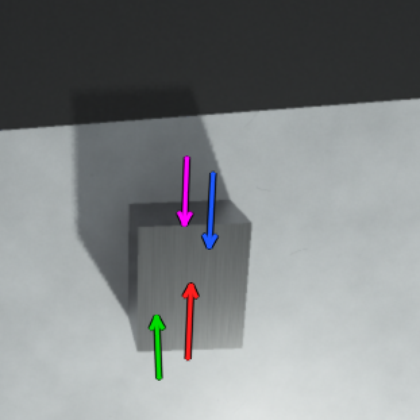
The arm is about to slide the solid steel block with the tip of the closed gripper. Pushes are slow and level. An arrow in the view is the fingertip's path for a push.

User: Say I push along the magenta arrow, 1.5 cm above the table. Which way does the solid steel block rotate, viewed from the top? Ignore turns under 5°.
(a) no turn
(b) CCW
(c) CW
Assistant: a
